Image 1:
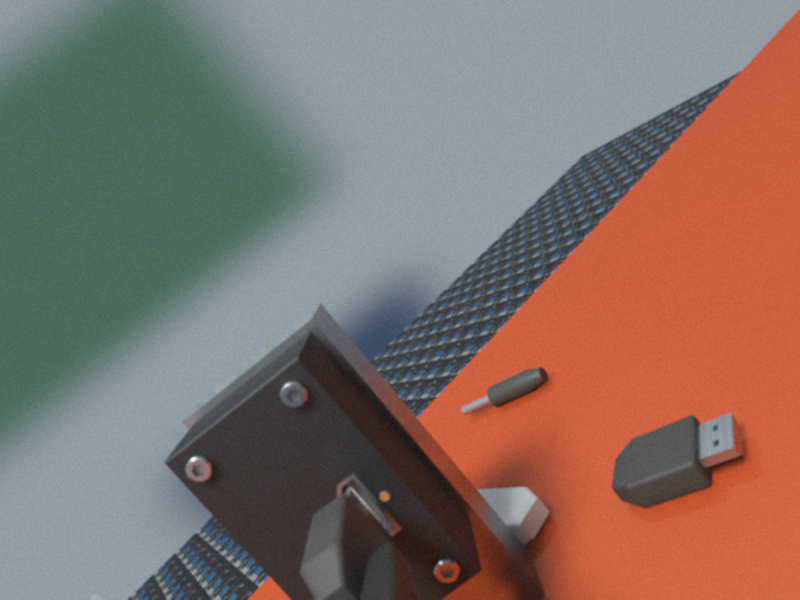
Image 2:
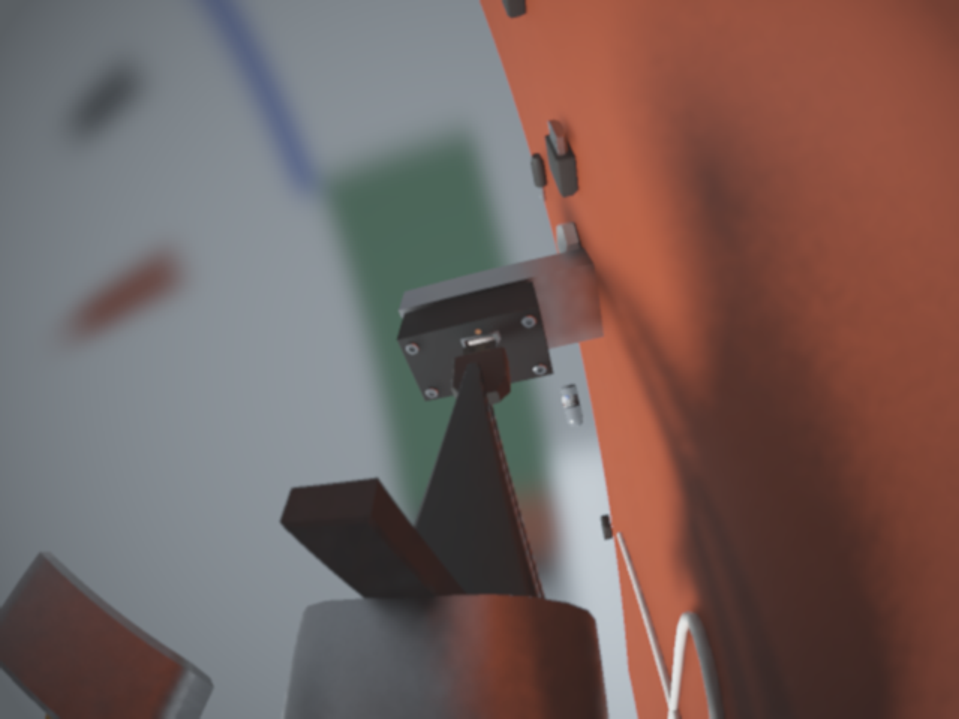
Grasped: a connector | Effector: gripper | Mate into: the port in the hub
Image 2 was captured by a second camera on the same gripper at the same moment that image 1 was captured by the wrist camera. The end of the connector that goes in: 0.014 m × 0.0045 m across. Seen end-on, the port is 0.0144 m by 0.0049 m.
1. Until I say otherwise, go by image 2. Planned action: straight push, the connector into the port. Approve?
Yes. It's lined up and straight, so guide it straight in.
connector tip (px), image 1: [364, 519]
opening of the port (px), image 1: [365, 510]
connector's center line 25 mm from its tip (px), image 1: [357, 592]
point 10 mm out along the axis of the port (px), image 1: [363, 535]
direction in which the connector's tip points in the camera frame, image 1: [-0.01, -0.18, 0.98]
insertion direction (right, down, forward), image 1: [-0.01, -0.19, 0.98]
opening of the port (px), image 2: [481, 341]
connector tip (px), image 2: [481, 347]
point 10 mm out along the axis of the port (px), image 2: [481, 355]
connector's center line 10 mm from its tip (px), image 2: [481, 361]
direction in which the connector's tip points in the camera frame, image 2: [0.00, -0.59, 0.81]
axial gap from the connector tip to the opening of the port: 4 mm
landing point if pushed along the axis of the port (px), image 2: [481, 341]
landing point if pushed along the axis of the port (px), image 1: [364, 509]
